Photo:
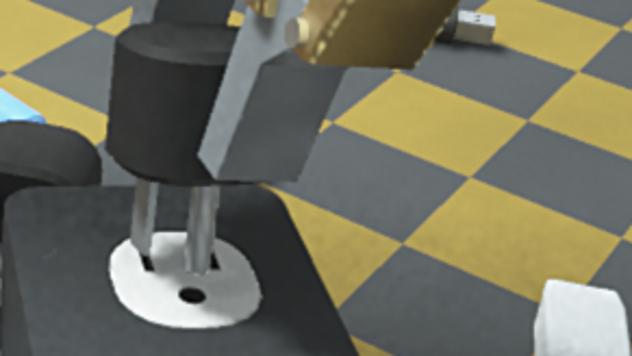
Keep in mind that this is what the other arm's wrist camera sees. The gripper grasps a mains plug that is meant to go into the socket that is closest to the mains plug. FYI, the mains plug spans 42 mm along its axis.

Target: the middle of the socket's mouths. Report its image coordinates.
(185, 276)
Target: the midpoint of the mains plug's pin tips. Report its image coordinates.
(182, 259)
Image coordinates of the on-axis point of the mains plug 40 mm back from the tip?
(205, 48)
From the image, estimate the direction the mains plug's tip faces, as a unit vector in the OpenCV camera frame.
[-0.09, 0.97, 0.24]
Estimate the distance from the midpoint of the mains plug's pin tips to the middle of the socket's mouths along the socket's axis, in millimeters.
3.8 mm
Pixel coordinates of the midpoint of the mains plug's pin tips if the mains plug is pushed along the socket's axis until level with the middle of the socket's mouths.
(180, 275)
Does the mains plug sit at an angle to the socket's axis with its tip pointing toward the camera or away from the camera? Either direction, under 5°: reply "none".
toward
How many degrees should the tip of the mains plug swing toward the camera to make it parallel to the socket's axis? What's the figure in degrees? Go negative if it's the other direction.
-15
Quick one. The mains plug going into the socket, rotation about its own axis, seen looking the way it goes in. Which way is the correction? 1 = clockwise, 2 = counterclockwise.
1
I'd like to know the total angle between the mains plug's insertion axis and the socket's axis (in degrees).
15°
